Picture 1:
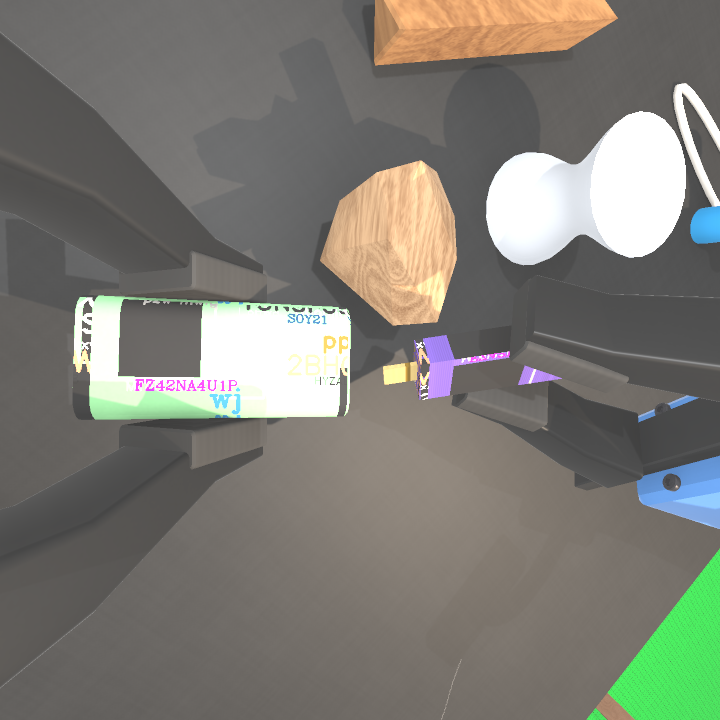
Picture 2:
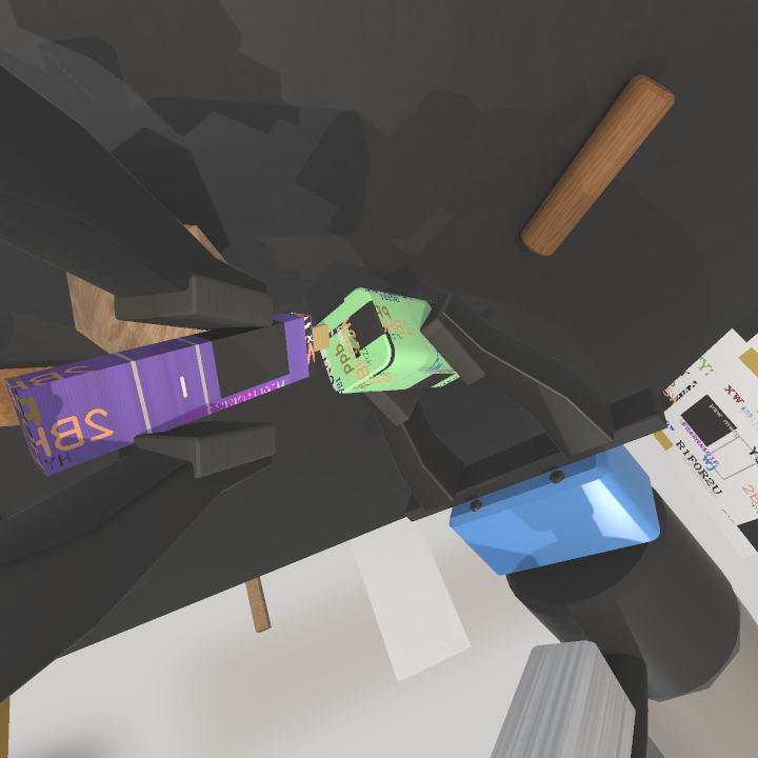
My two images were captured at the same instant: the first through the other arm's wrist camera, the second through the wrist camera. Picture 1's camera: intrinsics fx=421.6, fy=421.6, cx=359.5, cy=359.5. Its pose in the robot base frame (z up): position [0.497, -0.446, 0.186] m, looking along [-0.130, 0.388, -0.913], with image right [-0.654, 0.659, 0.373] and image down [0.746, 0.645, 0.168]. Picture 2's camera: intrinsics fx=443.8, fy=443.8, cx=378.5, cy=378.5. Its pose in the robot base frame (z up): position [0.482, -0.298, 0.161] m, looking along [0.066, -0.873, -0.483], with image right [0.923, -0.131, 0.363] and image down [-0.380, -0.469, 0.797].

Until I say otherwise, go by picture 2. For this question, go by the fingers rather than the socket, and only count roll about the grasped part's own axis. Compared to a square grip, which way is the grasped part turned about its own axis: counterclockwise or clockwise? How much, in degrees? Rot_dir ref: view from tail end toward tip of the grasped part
clockwise, 13.8°
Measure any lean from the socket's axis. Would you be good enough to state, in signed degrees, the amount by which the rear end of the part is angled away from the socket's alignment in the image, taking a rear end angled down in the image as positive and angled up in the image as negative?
+16.0°
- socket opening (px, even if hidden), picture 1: [341, 367]
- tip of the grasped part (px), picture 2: [327, 335]
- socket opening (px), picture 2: [354, 345]
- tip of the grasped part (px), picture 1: [383, 375]
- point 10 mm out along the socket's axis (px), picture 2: [329, 344]
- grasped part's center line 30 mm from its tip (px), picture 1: [496, 358]
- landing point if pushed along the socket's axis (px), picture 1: [340, 375]
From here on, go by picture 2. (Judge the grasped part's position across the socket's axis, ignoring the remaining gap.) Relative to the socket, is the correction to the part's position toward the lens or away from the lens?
Away from the lens
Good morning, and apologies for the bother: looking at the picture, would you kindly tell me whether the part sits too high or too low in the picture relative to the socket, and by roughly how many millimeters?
Too high, by 3 mm
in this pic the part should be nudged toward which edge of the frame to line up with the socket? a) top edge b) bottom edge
b
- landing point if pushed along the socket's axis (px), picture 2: [356, 337]
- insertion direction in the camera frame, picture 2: [0.64, -0.02, 0.77]
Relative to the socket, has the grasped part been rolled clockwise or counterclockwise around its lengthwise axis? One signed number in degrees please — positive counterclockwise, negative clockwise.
-38.5
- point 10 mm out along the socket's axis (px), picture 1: [379, 368]
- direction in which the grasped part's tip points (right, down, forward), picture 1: [-0.99, 0.15, -0.01]
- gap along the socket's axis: 12 mm
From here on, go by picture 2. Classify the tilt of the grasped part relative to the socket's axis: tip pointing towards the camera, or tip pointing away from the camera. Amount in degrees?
towards, 1.2°
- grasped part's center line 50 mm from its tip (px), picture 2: [139, 392]
